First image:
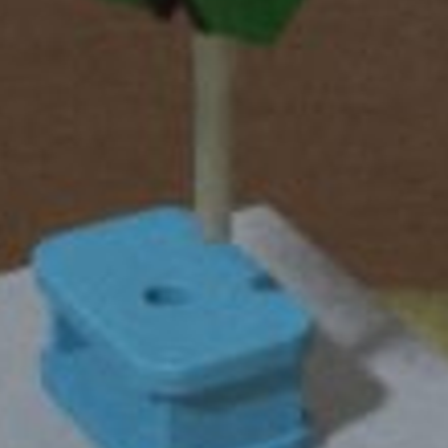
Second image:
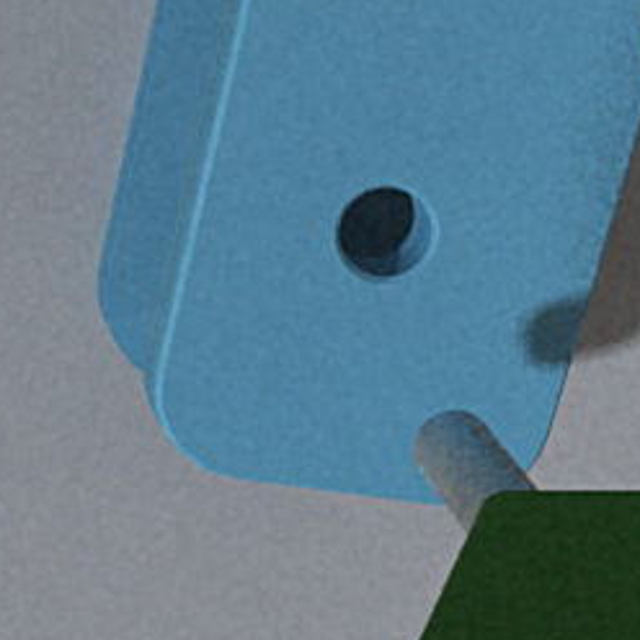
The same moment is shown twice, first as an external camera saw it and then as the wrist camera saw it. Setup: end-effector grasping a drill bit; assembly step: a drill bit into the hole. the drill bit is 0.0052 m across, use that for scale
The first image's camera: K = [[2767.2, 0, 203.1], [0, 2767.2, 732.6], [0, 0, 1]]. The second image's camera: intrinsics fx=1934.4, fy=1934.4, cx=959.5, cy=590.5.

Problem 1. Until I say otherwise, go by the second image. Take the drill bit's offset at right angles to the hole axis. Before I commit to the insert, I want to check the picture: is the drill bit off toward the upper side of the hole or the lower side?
It's off toward the lower side in the picture.
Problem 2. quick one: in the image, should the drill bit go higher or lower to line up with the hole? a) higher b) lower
a
